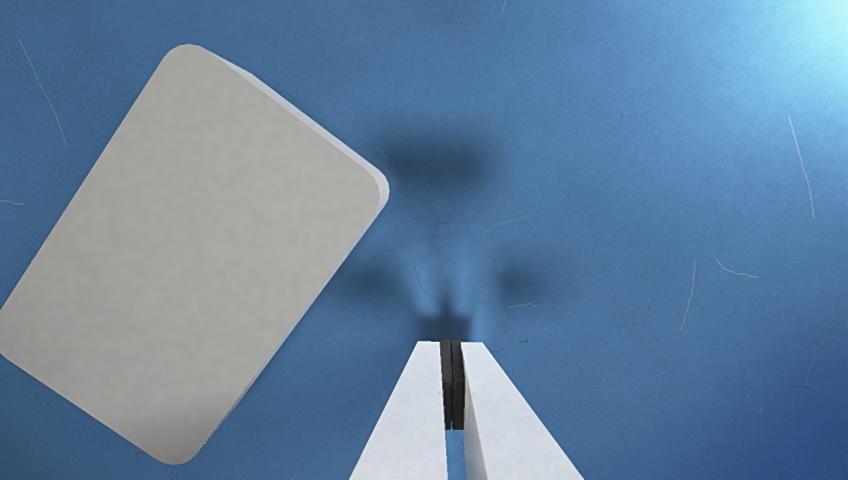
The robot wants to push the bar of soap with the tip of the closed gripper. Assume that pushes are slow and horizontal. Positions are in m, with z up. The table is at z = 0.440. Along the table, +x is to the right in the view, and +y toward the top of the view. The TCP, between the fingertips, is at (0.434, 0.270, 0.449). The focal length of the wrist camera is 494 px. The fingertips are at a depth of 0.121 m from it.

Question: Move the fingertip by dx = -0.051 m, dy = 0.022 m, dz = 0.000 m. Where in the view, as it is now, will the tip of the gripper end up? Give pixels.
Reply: (238, 272)

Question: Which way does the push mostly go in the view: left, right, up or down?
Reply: left

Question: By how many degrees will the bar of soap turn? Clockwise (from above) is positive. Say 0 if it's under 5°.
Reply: 0
